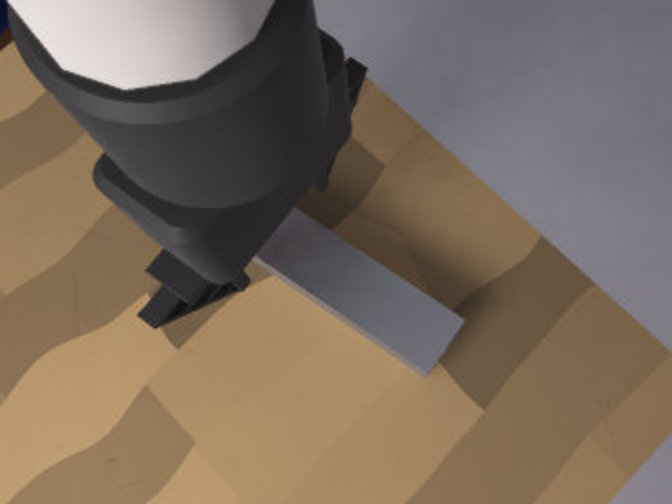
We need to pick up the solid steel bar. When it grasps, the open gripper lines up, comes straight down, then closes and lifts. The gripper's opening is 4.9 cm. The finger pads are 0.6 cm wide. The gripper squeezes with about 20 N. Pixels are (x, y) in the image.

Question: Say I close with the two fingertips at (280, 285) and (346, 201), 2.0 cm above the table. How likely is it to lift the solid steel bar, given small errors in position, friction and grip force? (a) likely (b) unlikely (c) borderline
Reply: c
